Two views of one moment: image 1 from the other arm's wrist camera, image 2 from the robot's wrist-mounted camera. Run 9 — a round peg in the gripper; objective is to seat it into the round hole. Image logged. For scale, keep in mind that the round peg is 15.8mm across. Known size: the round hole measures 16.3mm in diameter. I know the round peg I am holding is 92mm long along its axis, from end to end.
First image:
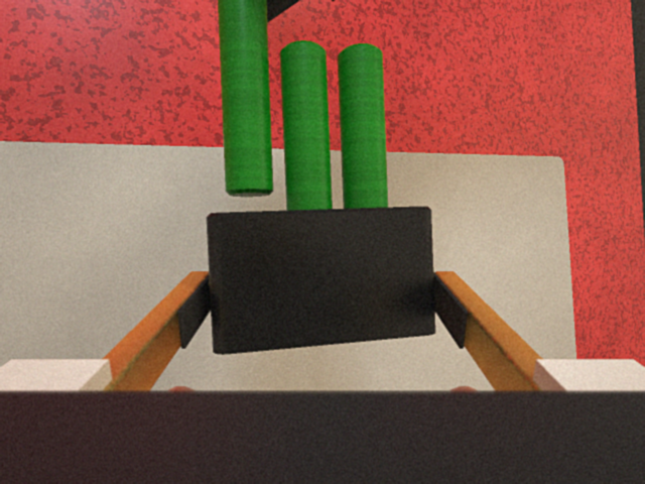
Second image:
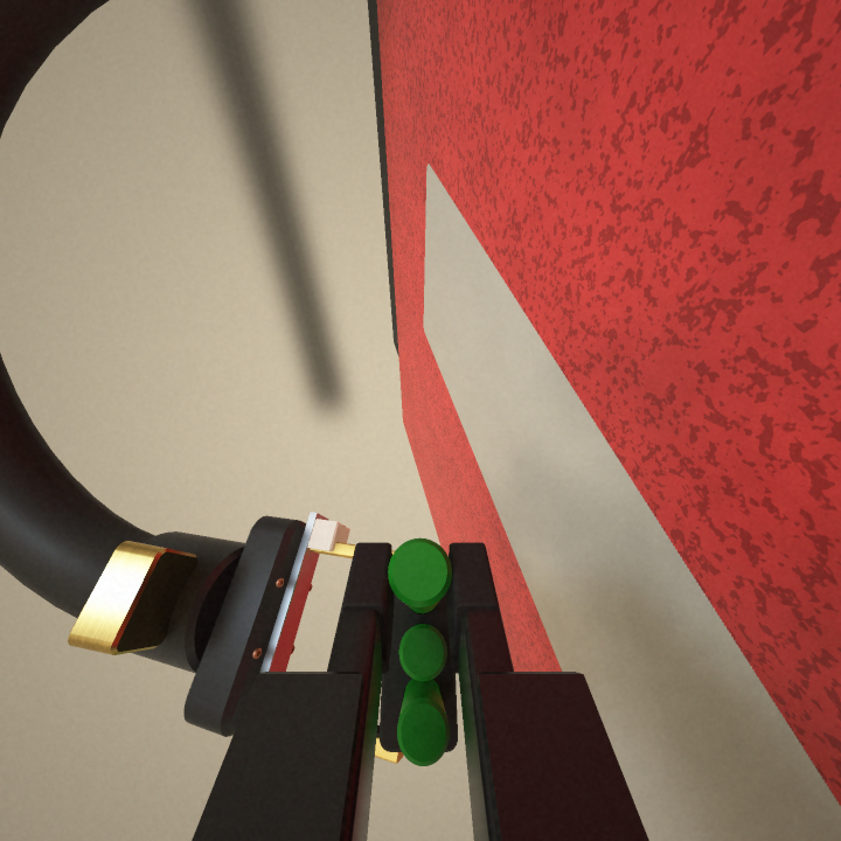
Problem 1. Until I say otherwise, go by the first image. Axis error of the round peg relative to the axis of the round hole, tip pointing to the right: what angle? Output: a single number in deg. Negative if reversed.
0
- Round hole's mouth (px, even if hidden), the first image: [250, 214]
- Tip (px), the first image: [249, 195]
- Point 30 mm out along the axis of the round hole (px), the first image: [246, 123]
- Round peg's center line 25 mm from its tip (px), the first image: [246, 119]
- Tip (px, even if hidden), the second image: [422, 594]
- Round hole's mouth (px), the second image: [422, 595]
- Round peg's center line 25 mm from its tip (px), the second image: [421, 590]
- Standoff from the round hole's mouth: 6.5 mm
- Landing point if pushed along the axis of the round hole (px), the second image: [422, 595]
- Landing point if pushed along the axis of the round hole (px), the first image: [250, 214]
